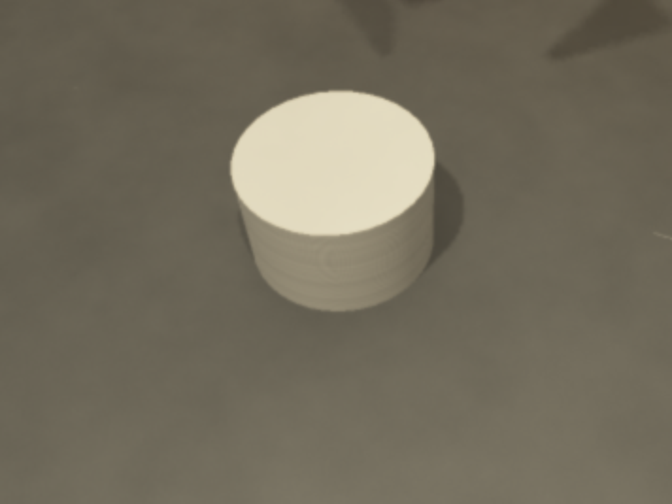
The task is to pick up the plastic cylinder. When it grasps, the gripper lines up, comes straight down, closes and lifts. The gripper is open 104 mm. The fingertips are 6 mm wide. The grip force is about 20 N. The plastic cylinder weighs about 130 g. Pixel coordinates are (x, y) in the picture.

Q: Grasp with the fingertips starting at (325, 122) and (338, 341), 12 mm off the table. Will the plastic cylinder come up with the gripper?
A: Yes
